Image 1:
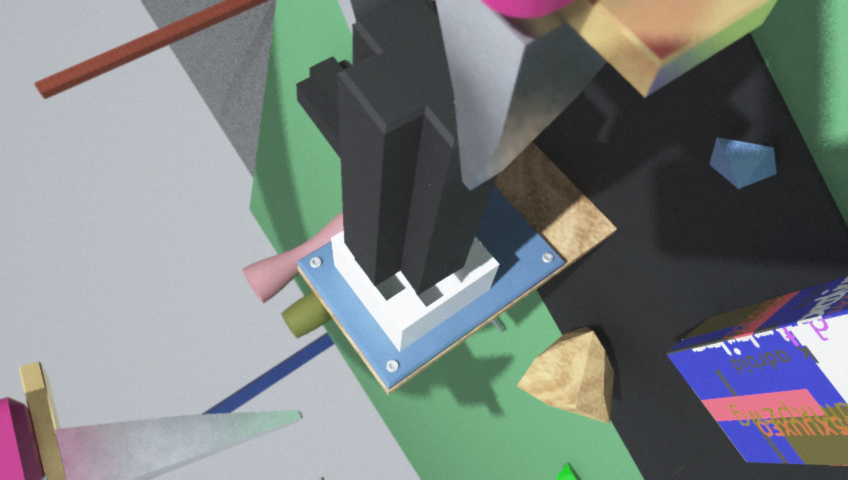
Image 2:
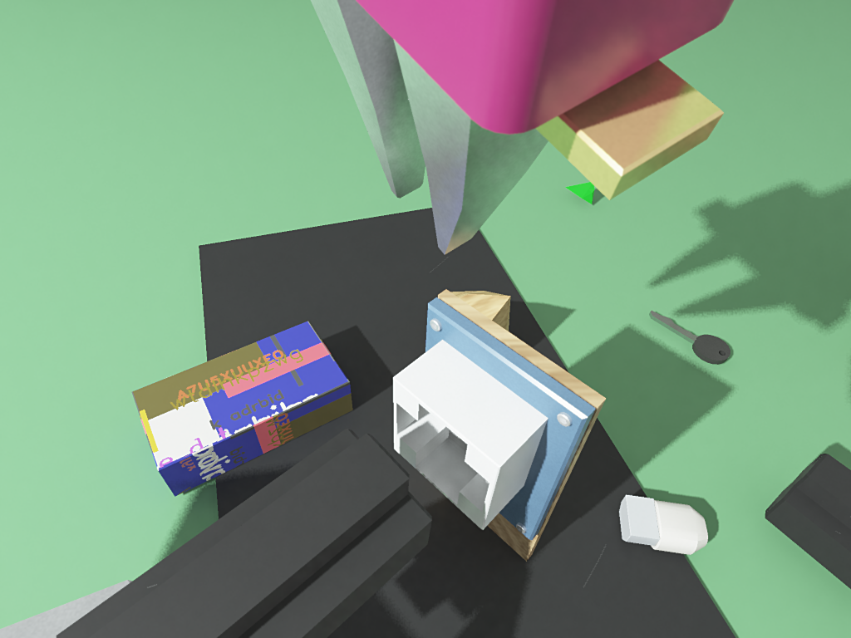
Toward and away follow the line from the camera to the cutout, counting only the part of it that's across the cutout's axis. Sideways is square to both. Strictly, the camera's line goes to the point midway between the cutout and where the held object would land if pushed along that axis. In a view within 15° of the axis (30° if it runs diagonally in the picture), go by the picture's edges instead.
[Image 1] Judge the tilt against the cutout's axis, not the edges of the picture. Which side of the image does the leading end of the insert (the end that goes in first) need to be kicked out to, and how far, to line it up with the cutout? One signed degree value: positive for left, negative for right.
-2°

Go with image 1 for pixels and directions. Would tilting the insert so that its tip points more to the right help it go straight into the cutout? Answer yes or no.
yes

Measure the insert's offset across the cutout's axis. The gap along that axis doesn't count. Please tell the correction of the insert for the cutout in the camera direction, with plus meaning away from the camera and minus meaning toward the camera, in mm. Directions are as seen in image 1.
+6 mm

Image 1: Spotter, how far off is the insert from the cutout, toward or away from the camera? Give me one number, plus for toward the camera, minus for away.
+6 mm

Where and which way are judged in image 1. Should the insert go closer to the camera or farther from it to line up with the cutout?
Farther

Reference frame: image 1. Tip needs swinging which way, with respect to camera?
Toward the camera.

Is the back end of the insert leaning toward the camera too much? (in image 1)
Yes

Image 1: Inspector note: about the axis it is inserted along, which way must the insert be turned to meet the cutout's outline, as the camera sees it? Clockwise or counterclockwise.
counterclockwise

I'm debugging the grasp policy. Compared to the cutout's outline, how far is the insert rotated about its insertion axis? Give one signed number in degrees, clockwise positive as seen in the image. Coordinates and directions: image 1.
2°

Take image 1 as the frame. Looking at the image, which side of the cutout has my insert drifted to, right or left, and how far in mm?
Left, 3 mm

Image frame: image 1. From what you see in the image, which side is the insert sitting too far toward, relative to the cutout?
The left
